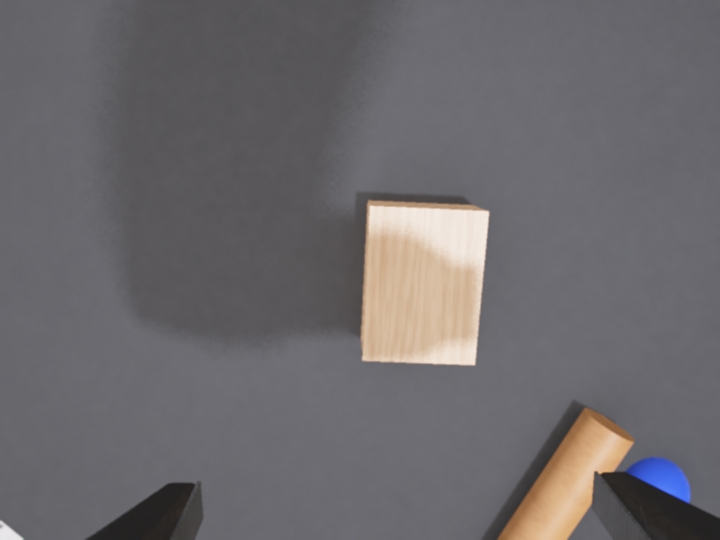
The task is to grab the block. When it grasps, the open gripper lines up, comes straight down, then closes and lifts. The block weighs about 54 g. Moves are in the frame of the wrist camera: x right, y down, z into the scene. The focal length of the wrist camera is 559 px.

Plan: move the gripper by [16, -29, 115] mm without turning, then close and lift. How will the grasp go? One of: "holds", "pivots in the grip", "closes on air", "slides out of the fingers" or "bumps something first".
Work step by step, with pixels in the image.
Open fingertips: [311, 325] and [519, 321]
Their height above the table: 16 mm
Way in: clear.
The fingers overlap it by 13 mm from their tips.
Width at the pads: 47 mm
Once gripped, the pads press on it head-on.
Weight: about 54 g
Center of mass: [419, 280], 19 mm horizontally from the middle of where it's gripped
The pads can hold that.
Answer: holds

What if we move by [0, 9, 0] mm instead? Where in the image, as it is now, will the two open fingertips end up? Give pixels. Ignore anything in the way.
[202, 538] and [592, 528]

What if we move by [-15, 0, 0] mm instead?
[138, 499] and [529, 489]

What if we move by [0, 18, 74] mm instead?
[259, 464] and [508, 458]

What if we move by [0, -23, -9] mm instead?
[190, 408] and [609, 399]

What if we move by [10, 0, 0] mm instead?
[244, 499] and [633, 489]

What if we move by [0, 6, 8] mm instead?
[211, 511] and [578, 501]

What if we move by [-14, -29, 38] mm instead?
[189, 352] and [493, 345]
